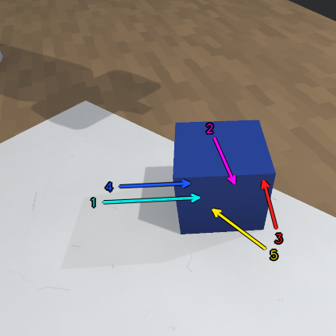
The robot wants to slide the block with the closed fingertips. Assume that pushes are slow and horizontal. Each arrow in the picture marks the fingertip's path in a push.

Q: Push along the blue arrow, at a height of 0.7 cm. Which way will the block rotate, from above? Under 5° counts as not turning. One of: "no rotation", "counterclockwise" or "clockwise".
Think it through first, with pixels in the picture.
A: The push goes from (120, 186) to (189, 183).
In the picture, it goes mostly right.
The center of mass is at (220, 176). Projected to the push's height, it's at (219, 195).
The push's line passes above the center of mass.
Pushing right, above the center of mass, turns it clockwise.
Answer: clockwise
